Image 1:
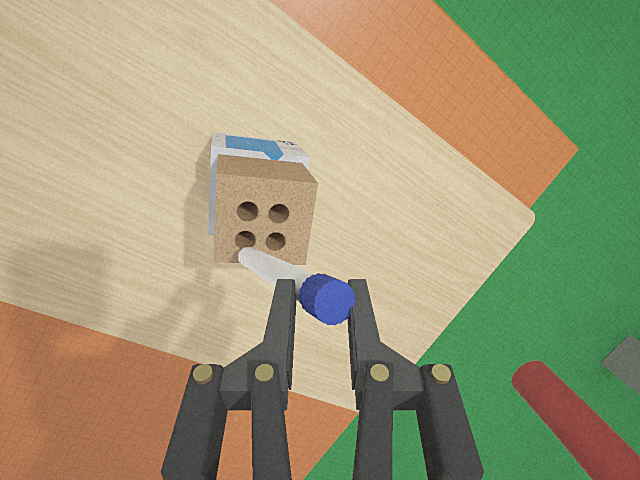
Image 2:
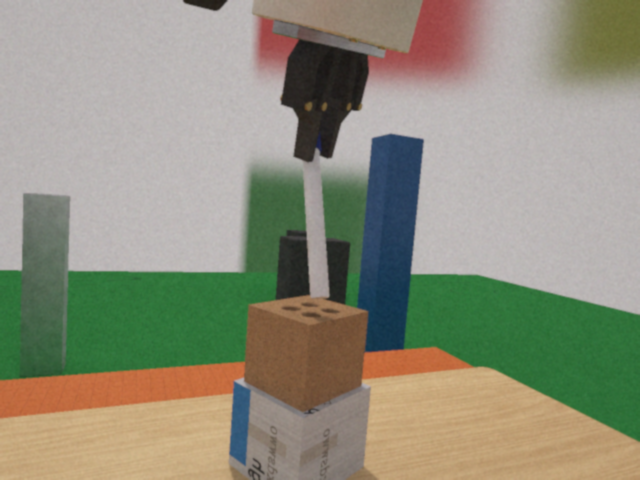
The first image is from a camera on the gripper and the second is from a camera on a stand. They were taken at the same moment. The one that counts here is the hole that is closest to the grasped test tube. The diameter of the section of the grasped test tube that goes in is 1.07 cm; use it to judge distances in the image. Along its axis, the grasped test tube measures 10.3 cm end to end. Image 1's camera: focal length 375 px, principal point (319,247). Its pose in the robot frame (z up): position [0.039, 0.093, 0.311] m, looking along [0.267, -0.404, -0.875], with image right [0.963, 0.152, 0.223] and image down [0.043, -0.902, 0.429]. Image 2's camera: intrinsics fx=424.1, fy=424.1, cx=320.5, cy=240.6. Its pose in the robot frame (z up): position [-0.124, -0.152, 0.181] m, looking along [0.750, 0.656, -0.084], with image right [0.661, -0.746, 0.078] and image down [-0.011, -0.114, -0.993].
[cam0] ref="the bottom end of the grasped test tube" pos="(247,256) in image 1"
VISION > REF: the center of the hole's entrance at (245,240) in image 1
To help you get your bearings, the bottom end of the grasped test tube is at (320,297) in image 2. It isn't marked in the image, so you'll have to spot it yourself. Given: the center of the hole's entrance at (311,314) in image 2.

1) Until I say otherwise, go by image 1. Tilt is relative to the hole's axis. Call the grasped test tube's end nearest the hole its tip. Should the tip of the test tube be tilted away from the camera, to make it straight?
No
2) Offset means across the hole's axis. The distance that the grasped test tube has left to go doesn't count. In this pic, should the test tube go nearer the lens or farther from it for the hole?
Nearer
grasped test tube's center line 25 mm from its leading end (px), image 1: (260,263)
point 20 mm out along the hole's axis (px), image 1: (247,257)
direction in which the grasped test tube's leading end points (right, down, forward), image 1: [-0.42, -0.11, 0.90]
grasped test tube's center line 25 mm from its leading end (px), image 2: (317,255)
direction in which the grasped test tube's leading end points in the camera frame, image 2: [0.06, 0.96, -0.26]
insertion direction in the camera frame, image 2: [-0.08, 0.99, 0.08]
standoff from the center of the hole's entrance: 10 mm
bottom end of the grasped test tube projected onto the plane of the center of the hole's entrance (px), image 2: (318,316)
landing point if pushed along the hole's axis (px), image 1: (246,248)
